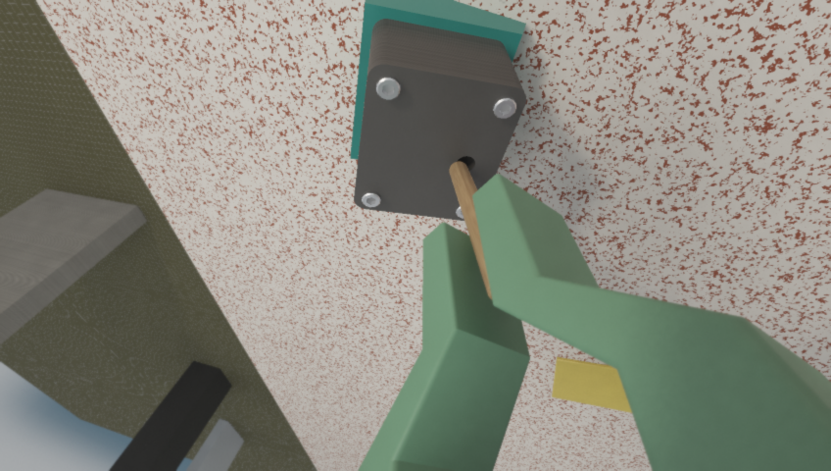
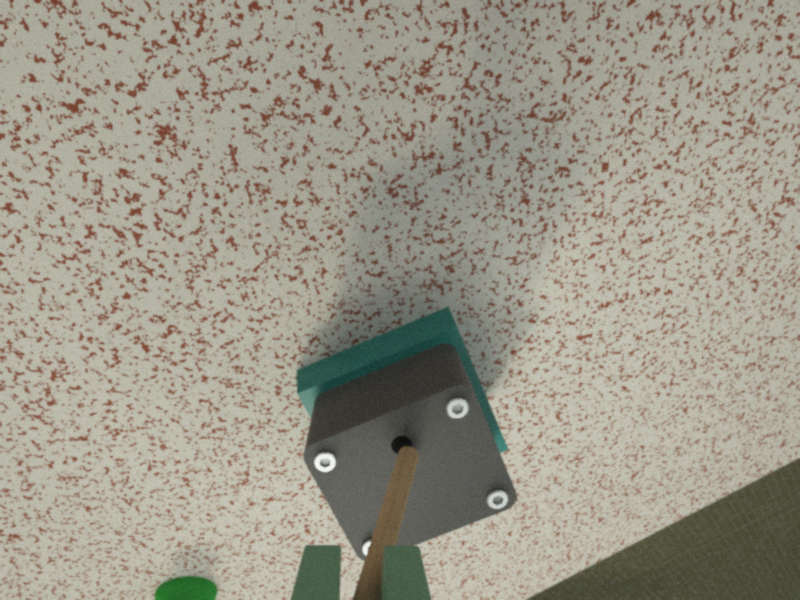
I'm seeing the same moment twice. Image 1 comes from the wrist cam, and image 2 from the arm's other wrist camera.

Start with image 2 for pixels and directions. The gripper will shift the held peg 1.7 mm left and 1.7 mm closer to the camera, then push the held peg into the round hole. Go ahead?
Not yet. Swing the held peg's rear end 16 degrees right and 8 degrees closer to the camera, pivoting on its tip. Then make that move, and guide it straight in.
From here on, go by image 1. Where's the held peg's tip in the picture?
(458, 169)
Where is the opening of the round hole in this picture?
(465, 164)
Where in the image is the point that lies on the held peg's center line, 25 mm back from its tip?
(471, 205)
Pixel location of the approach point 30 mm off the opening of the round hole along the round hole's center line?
(479, 238)
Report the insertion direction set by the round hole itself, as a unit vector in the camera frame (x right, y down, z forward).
[-0.03, -0.73, 0.68]
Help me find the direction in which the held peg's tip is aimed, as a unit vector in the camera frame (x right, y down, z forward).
[-0.04, -0.48, 0.88]
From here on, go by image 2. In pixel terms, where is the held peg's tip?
(409, 453)
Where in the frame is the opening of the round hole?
(401, 445)
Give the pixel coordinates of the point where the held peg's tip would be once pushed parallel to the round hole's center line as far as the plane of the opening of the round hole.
(408, 449)
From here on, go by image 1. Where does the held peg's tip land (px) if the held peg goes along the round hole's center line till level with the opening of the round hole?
(457, 166)
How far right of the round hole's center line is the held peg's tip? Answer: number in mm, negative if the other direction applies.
-2.4
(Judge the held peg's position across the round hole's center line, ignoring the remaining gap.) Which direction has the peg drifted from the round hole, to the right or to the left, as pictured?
It has drifted to the left.
